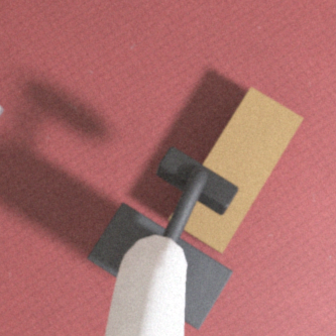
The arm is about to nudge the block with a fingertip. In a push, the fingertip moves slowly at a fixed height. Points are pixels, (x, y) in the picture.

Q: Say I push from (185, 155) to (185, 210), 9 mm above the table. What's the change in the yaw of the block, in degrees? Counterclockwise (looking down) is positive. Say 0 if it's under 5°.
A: 11
